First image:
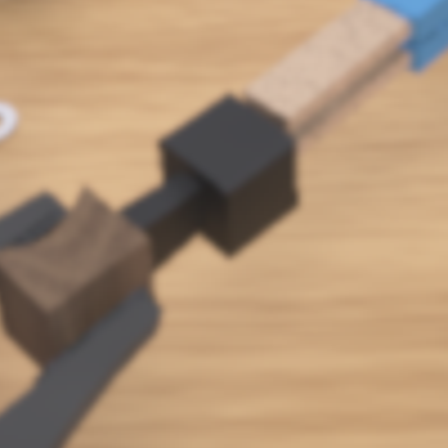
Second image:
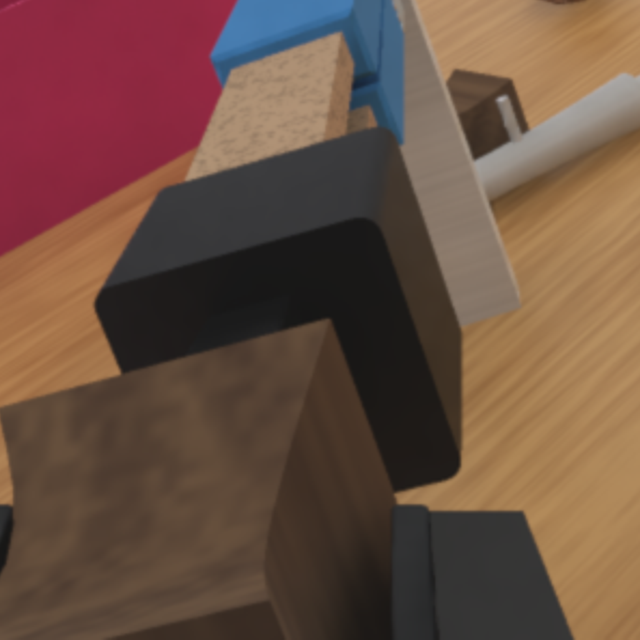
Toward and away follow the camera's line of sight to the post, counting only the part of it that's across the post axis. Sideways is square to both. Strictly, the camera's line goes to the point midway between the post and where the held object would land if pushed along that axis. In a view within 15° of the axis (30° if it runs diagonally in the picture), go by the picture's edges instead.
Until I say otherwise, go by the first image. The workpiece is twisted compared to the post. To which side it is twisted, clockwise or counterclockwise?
Clockwise

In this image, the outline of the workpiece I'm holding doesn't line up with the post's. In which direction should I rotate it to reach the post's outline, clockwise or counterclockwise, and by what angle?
Counterclockwise, 1.8°.

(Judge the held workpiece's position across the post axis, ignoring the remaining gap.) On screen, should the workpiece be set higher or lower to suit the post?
higher

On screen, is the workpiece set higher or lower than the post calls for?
lower

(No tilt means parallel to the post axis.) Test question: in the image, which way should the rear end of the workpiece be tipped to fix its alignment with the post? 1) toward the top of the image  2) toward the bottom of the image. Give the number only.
2

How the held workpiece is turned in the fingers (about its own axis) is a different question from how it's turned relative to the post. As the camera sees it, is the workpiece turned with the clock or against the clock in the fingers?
against

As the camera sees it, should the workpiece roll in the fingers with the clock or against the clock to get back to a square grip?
with the clock
